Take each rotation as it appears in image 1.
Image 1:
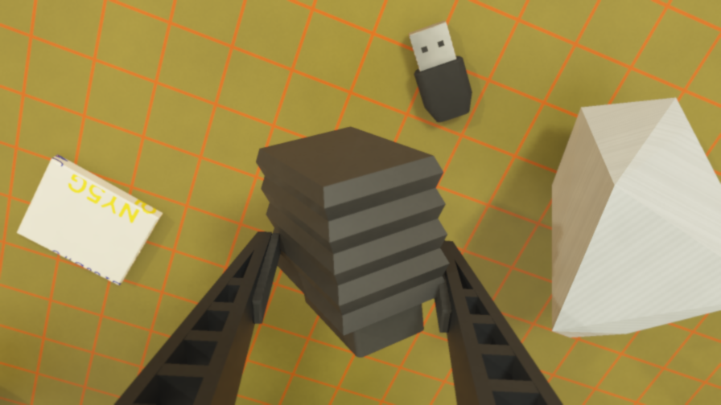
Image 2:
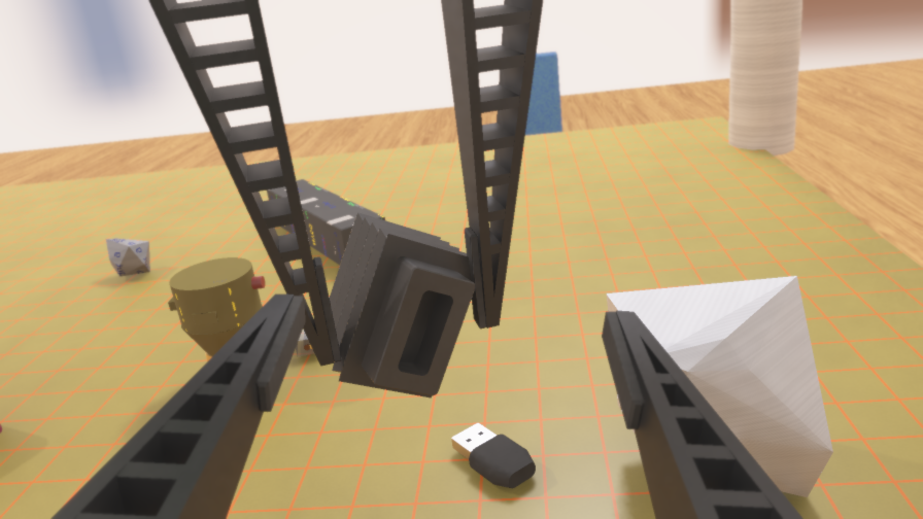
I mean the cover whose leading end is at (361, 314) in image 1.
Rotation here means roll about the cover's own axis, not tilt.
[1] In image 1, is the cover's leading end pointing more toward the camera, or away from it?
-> away
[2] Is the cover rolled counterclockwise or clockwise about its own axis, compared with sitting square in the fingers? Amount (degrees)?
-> counterclockwise, 29 degrees
